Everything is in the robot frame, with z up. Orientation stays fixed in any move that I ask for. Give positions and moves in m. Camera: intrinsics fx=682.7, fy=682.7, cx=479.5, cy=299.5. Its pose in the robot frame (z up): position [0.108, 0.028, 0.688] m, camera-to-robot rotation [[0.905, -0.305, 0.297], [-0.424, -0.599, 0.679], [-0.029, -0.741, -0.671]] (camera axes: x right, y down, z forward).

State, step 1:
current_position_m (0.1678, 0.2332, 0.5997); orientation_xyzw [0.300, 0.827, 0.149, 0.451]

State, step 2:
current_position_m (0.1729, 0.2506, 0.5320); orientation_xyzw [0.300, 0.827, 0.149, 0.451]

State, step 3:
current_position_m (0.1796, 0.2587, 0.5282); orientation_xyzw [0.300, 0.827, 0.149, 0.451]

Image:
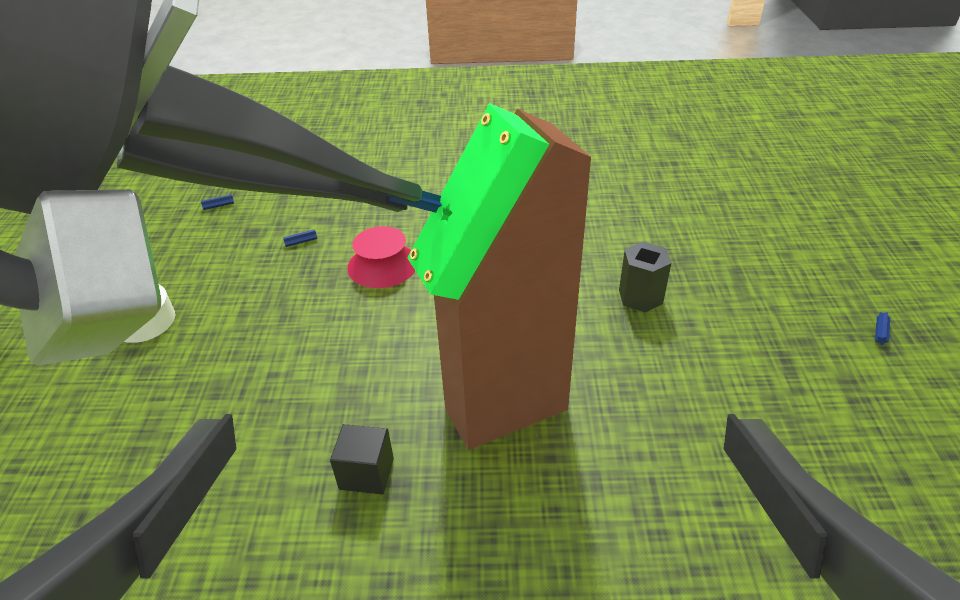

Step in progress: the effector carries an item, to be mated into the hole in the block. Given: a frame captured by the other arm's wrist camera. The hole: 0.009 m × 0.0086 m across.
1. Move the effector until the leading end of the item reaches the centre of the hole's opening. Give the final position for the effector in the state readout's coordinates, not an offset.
(0.1810, 0.2523, 0.5266)
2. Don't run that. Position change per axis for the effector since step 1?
(0.0118, 0.0255, -0.0715)
